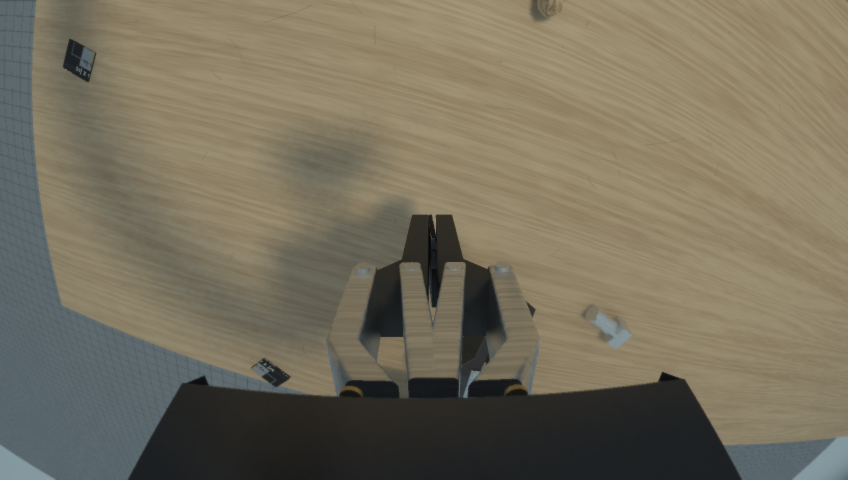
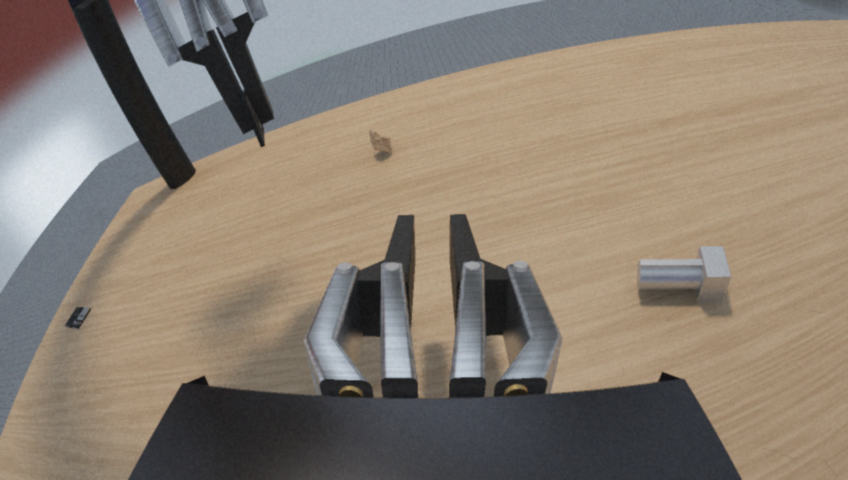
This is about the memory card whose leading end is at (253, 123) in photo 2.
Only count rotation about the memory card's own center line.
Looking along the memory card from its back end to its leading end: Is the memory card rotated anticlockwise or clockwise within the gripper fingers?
Anticlockwise
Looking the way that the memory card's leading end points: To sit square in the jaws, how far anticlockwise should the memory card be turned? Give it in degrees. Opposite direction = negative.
-3.9
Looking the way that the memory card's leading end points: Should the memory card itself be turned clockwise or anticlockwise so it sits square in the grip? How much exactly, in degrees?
Clockwise, 3.9°
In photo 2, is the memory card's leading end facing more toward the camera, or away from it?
Toward
